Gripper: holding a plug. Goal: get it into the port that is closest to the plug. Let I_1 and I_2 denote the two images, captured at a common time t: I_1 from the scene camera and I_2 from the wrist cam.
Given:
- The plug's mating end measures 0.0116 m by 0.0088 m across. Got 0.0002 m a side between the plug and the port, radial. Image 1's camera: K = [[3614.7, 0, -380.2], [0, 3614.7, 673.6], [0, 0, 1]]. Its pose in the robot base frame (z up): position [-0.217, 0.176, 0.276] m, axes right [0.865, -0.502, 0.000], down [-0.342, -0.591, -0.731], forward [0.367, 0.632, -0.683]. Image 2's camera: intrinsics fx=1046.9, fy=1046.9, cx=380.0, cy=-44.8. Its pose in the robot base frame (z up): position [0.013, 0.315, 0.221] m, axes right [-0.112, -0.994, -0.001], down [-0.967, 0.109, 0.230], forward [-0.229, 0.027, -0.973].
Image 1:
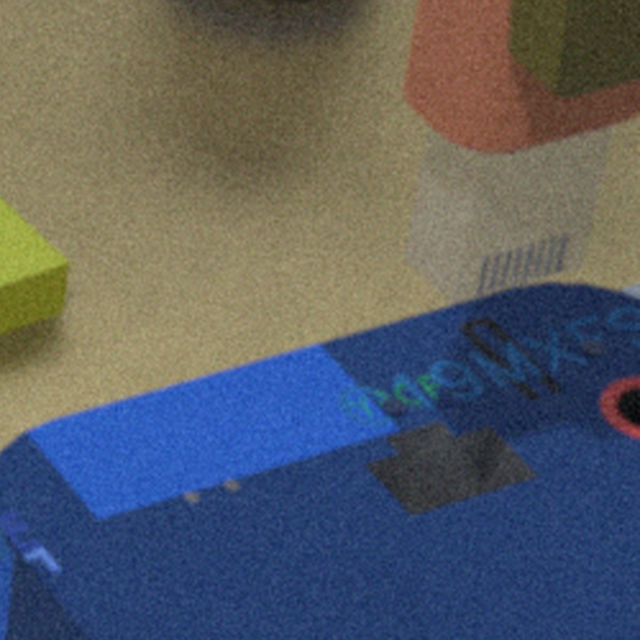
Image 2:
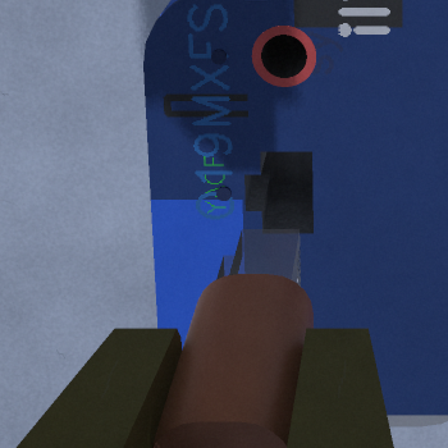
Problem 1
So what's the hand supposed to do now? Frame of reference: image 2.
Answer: It's lined up and straight, so slide it straight in.
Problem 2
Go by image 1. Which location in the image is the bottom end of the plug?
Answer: [492, 264]
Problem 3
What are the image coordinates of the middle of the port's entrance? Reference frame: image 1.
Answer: [451, 470]
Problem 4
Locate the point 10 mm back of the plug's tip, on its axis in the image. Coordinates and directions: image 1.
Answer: [515, 155]
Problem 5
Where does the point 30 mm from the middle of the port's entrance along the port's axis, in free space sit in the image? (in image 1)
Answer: [514, 159]
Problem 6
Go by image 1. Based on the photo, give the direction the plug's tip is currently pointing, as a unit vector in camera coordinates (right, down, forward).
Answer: [0.00, 0.73, 0.68]
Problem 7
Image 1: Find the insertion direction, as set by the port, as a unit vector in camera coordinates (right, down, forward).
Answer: [0.00, 0.73, 0.68]
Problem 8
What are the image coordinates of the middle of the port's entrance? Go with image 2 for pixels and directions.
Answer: [287, 193]
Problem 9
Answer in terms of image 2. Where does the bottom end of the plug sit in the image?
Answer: [272, 273]
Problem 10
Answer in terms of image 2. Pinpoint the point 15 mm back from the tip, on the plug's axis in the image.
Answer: [256, 350]
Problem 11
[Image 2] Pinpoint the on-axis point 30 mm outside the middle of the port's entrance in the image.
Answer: [262, 319]
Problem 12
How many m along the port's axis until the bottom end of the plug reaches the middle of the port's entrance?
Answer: 0.0204 m
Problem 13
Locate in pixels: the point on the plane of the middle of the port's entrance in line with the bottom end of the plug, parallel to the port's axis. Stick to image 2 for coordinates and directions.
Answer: [287, 193]
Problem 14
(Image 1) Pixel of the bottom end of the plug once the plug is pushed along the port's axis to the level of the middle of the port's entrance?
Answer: [450, 471]
